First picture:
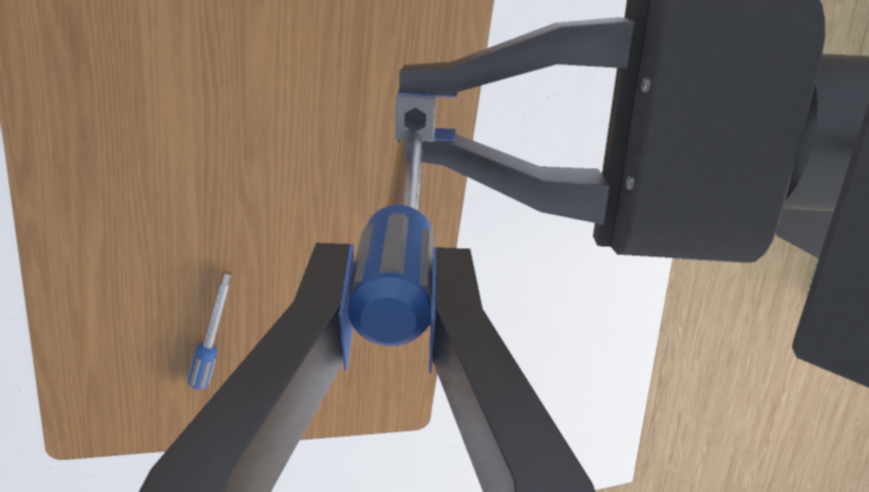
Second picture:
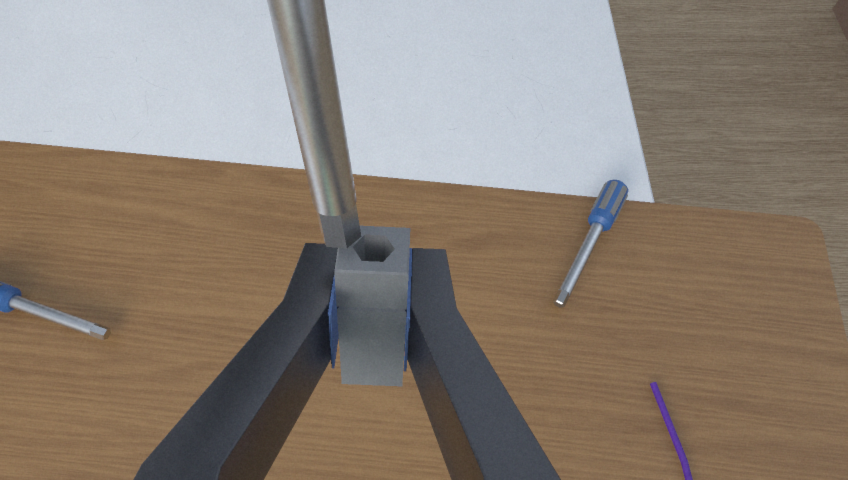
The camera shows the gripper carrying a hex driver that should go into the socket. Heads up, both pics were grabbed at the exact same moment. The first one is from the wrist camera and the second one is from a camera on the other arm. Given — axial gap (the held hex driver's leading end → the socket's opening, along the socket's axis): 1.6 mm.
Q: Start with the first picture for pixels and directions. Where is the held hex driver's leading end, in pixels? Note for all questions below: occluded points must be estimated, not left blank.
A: [410, 139]
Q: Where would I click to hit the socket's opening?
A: [415, 119]
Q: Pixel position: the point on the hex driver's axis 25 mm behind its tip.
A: [407, 165]
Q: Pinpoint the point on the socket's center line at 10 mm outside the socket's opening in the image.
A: [414, 125]
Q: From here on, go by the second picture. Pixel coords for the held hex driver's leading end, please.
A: [341, 236]
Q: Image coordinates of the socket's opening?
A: [373, 247]
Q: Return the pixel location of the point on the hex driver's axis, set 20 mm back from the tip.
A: [327, 161]
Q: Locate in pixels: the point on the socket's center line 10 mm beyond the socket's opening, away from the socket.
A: [373, 213]
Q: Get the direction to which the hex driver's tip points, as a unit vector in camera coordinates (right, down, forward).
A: [0.05, 0.71, 0.71]
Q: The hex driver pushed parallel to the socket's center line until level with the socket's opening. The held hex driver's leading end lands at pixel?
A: [341, 241]
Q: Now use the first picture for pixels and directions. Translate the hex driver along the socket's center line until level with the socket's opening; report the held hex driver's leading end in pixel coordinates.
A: [410, 138]
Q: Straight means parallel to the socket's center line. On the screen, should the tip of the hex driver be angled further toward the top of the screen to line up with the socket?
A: No
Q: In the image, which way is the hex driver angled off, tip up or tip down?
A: Tip up
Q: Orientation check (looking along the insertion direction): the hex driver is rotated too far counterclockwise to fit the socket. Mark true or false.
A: False
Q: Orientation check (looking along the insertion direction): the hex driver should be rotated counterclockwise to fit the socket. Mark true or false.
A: True
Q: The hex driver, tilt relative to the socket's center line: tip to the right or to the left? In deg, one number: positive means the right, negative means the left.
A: 0
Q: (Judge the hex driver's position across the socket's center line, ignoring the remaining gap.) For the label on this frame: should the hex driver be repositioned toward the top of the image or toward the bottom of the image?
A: Top
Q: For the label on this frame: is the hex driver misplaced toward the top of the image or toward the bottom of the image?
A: Bottom
